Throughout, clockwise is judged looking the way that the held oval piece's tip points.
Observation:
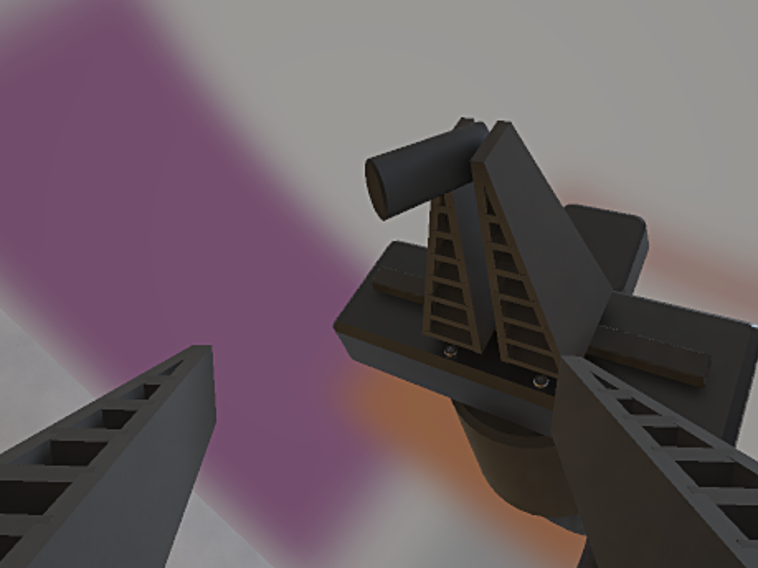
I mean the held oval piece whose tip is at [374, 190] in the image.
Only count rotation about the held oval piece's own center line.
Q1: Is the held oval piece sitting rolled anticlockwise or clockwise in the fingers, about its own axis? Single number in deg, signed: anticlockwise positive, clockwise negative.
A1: -16
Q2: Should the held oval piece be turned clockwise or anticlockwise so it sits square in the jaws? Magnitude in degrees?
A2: anticlockwise, 16°
